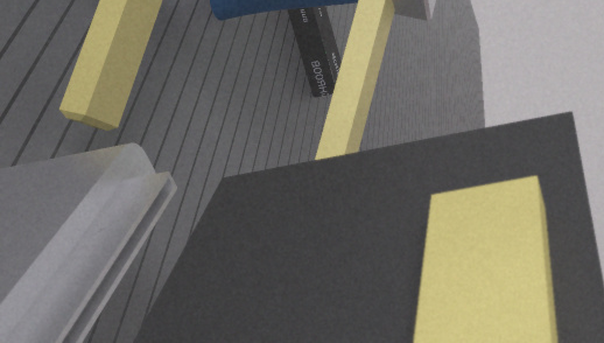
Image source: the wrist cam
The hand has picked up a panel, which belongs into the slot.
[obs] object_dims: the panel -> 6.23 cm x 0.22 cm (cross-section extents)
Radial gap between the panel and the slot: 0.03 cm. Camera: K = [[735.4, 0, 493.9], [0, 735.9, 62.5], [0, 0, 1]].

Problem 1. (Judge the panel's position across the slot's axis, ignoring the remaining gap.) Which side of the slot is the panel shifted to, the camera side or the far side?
The camera side, 5.0 mm.
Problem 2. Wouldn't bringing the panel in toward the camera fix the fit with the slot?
No
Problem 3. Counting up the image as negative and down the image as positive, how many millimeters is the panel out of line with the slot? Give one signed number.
+2.5 mm
